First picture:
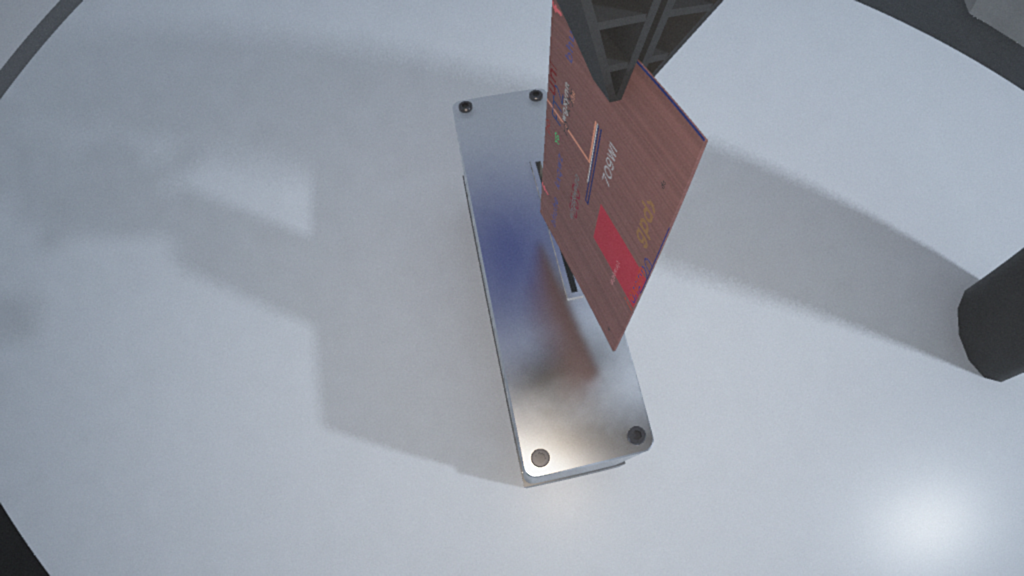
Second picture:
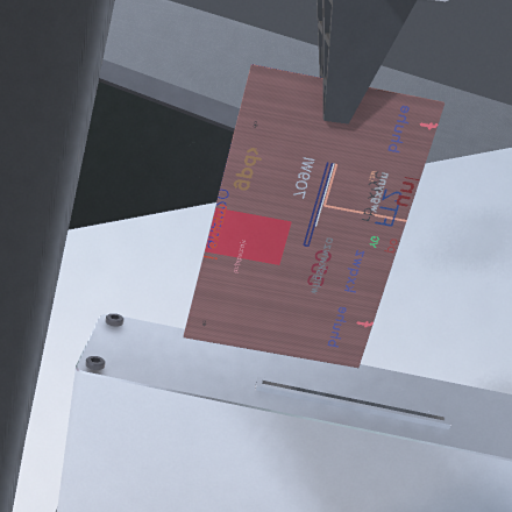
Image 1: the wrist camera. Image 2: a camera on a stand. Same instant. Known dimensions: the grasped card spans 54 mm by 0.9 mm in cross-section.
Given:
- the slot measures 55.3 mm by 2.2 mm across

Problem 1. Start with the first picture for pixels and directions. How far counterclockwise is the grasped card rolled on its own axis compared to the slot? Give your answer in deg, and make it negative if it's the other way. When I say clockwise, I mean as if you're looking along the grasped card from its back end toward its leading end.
10
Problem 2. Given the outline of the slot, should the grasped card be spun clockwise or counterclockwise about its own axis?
Clockwise
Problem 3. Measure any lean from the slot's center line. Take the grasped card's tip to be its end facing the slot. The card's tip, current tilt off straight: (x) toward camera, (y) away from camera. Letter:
x
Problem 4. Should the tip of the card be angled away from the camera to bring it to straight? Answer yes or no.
yes
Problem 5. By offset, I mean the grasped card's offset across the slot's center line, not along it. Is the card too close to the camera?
Yes.
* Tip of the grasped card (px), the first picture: (575, 276)
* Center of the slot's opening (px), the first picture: (555, 221)
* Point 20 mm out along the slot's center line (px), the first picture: (558, 189)
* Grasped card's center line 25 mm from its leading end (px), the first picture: (584, 231)
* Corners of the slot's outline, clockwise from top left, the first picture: (535, 162), (540, 161), (577, 291), (571, 292)
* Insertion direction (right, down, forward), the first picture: [0.02, 0.41, 0.91]
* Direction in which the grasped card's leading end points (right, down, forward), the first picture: [0.01, 0.47, 0.88]
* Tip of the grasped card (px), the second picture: (271, 352)
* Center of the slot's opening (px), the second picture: (353, 400)
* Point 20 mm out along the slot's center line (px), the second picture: (366, 341)
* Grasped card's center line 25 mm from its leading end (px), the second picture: (292, 280)
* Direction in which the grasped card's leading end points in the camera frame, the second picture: [-0.20, 0.87, 0.45]
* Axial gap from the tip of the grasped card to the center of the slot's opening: 10 mm
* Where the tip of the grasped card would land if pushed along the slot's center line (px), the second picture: (265, 381)
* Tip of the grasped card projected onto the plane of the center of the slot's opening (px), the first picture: (572, 289)
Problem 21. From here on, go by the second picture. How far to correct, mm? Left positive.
-27 mm
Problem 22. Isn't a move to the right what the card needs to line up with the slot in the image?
Yes
